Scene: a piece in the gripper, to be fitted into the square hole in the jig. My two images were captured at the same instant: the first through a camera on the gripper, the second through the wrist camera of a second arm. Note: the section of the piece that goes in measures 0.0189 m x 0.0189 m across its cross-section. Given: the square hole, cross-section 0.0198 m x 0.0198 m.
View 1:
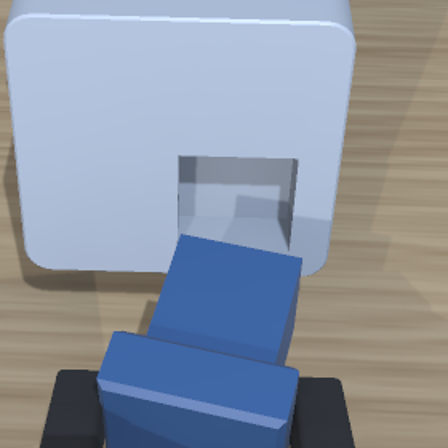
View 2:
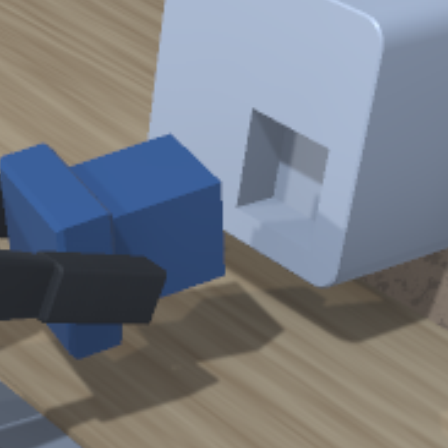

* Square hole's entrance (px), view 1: (235, 205)
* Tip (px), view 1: (239, 283)
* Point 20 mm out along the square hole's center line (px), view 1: (236, 282)
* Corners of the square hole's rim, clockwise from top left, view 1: (178, 155), (298, 158), (289, 251), (177, 248)
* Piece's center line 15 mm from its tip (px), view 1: (216, 360)
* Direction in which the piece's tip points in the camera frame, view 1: [0.26, -0.81, 0.53]
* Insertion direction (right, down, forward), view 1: [0.03, -0.70, 0.72]
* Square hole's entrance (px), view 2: (281, 179)
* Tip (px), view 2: (197, 204)
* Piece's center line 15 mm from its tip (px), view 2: (120, 230)
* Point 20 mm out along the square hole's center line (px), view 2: (197, 203)
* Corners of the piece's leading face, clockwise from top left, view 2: (170, 133), (221, 182), (225, 275), (176, 224)
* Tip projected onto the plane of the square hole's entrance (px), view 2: (282, 180)
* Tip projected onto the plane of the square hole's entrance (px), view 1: (238, 205)
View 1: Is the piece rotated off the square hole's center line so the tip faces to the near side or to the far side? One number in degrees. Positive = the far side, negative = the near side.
-12
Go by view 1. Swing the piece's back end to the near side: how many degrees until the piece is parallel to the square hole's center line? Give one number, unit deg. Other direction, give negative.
+12
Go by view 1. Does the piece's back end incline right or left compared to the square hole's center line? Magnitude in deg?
14 degrees left
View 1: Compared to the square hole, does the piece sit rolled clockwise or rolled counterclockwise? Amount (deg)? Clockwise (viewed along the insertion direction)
0 degrees
